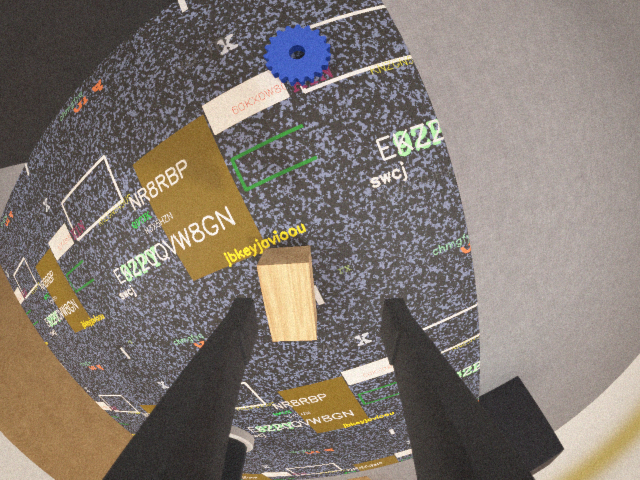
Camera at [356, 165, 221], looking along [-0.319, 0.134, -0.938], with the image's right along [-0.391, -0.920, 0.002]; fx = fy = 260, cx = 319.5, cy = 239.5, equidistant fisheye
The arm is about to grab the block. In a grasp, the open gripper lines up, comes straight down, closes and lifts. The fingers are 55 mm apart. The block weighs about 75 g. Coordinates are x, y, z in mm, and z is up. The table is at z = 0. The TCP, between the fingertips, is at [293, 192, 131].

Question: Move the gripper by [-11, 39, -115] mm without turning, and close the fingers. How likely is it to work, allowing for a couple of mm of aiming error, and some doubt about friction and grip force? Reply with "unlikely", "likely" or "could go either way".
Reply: likely
